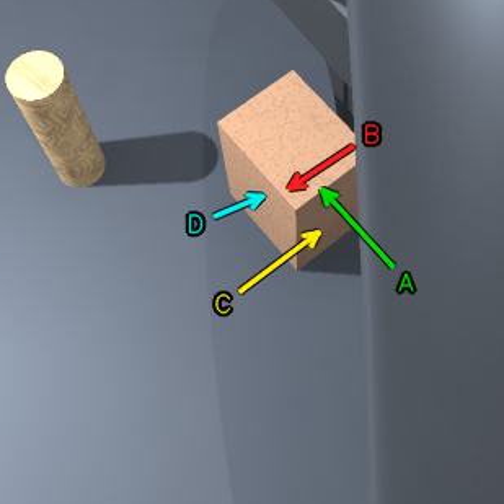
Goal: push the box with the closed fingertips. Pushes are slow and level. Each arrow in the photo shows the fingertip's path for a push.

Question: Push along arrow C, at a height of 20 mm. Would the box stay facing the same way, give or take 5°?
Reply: No
